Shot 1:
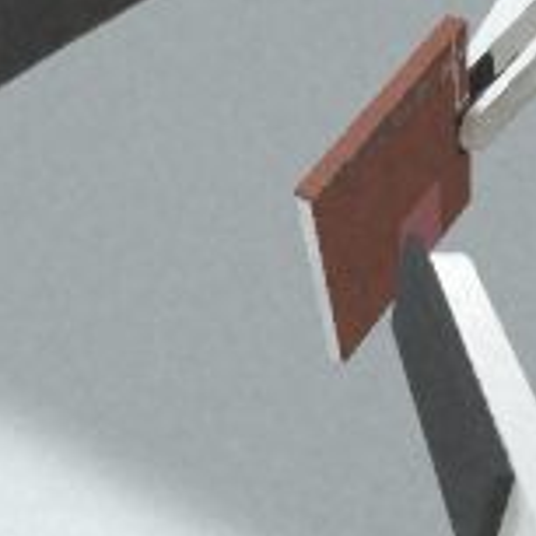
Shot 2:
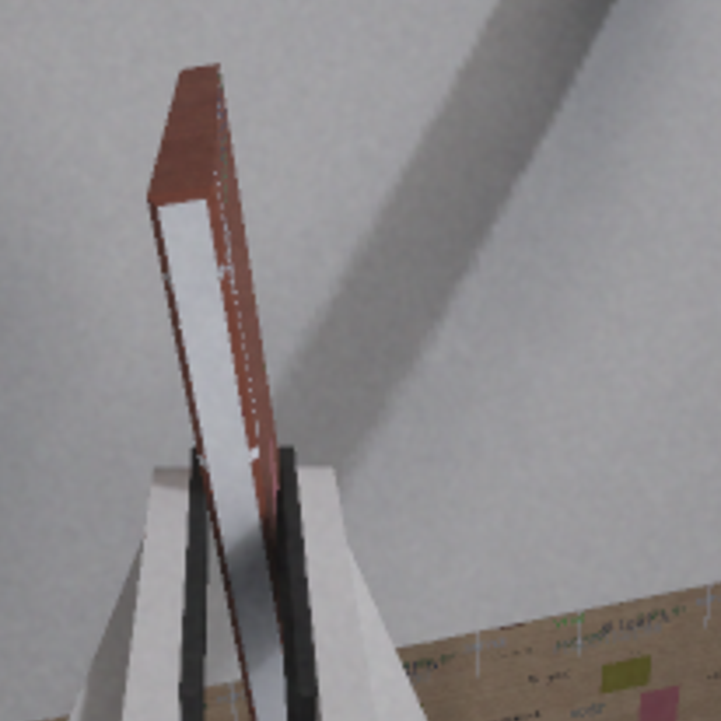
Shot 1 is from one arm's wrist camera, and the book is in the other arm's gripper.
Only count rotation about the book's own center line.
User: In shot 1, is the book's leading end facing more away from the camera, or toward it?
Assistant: Toward

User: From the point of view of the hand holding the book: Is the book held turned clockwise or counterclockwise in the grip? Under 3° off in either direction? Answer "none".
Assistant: Counterclockwise

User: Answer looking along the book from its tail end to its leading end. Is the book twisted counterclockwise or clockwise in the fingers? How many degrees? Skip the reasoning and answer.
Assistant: 9° counterclockwise
